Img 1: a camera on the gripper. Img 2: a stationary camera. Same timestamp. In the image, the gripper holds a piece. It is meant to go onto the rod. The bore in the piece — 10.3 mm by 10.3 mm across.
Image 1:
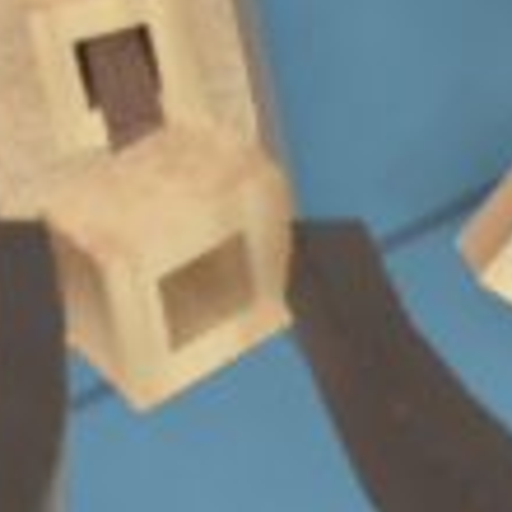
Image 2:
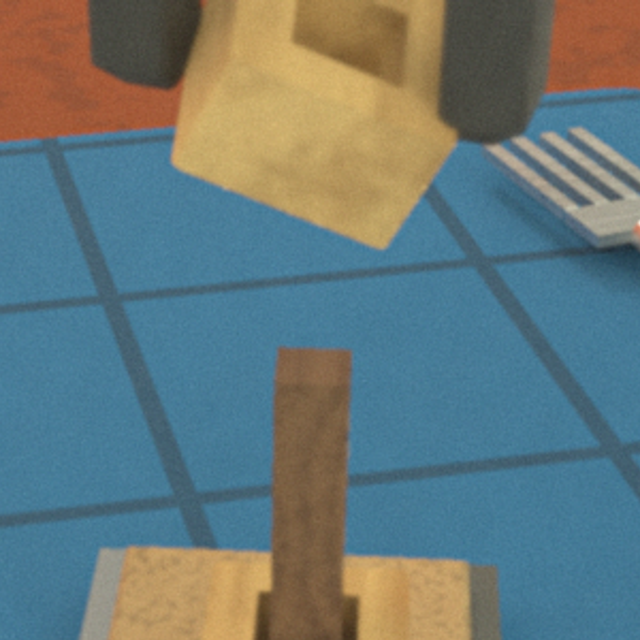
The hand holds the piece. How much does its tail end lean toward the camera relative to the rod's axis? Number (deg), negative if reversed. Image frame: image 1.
-17
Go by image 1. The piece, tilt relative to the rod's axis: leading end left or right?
left
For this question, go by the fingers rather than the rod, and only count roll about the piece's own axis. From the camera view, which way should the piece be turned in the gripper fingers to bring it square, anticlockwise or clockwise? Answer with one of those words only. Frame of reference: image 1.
clockwise
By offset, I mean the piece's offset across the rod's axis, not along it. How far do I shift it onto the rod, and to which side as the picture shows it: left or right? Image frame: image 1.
2.9 mm to the right
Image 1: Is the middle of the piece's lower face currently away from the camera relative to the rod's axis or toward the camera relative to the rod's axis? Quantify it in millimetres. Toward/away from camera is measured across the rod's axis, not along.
toward, 2.2 mm
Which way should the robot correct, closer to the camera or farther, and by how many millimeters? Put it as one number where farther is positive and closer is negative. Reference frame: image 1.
+2.2 mm
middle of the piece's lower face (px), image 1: (134, 225)
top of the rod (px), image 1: (142, 154)
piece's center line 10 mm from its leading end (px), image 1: (191, 277)
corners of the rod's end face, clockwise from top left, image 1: (106, 134), (166, 120), (178, 174), (119, 188)
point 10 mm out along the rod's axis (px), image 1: (153, 190)
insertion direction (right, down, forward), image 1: [0.04, -0.39, 0.92]
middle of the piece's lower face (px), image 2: (287, 136)
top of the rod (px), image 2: (313, 366)
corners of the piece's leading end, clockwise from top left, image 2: (193, 23), (394, 107), (385, 254), (169, 168)
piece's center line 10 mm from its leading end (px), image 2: (336, 53)
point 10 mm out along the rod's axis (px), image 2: (316, 268)
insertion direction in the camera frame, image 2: [0.01, 0.84, 0.54]
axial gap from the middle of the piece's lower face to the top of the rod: 21.6 mm
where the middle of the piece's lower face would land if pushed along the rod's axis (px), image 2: (283, 353)
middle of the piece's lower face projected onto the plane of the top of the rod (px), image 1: (113, 144)
